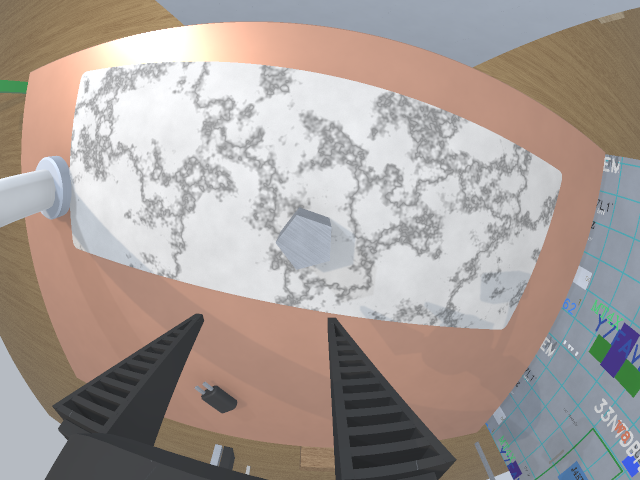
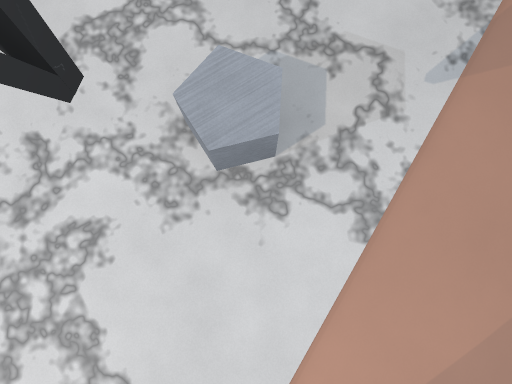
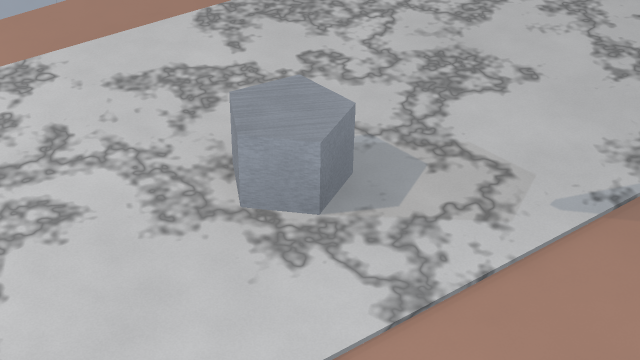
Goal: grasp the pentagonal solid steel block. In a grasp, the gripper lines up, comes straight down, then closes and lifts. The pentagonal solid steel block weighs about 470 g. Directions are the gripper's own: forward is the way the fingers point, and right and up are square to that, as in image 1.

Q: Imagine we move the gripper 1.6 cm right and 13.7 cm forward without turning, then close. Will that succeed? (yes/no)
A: yes
